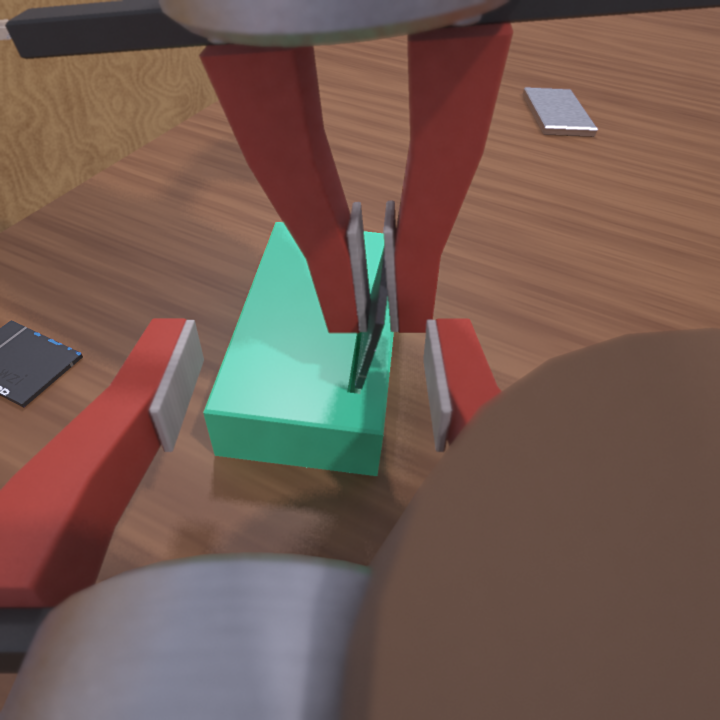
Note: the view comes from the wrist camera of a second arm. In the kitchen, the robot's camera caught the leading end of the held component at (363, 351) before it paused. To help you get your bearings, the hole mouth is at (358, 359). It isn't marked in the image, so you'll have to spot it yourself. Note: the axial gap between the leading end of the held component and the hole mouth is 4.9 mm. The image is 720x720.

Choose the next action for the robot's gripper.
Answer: Tilt the held component's top 7° left and 11° farther from the camera, pivoting on its leading end. Move the held component 1.0 mm left and 1.6 mm farther from the camera. Then push it straight in.

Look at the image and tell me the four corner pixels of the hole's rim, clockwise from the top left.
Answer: (357, 327), (369, 329), (360, 394), (347, 392)

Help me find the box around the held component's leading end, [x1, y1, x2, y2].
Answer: [354, 316, 370, 389]

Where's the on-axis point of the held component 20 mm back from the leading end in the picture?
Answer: (375, 310)

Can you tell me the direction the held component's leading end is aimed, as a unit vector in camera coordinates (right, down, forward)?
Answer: [-0.15, 0.50, 0.85]

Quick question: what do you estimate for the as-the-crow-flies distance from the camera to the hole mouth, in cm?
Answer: 15.8 cm

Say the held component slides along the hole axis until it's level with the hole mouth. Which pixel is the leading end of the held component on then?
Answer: (362, 363)
